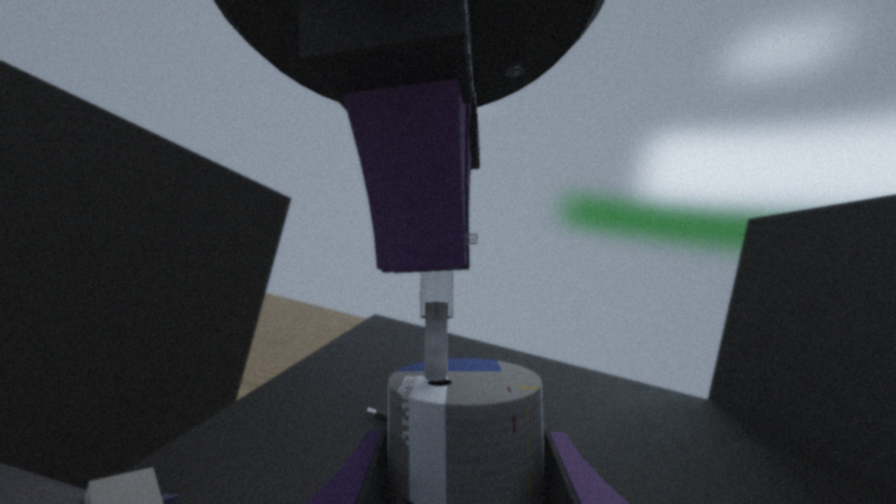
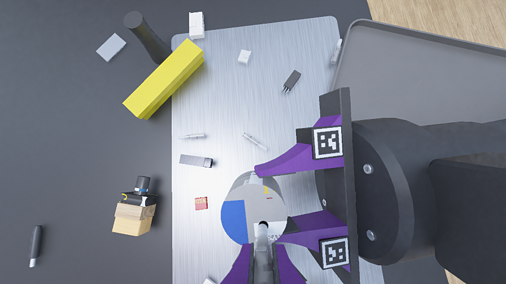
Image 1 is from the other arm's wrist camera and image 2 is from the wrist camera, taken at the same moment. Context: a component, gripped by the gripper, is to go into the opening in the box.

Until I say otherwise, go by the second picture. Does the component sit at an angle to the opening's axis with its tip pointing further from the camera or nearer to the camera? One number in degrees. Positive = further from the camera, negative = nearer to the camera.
+1
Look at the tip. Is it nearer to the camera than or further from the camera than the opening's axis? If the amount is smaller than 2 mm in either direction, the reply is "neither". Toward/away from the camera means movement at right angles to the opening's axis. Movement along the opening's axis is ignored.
neither
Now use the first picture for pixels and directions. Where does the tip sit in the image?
(435, 377)
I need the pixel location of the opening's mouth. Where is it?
(439, 382)
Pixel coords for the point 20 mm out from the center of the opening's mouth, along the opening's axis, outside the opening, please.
(438, 284)
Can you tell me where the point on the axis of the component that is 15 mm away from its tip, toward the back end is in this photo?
(436, 304)
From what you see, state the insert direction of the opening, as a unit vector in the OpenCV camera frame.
[0.01, 1.00, -0.06]
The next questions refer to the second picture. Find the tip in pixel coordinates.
(262, 228)
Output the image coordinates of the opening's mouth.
(263, 225)
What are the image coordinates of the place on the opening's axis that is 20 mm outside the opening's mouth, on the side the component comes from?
(264, 253)
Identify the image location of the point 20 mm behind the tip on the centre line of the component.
(263, 255)
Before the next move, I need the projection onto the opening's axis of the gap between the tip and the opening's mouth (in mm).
1 mm
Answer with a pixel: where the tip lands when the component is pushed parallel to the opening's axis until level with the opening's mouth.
(262, 227)
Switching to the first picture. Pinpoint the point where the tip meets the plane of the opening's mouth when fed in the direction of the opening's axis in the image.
(435, 381)
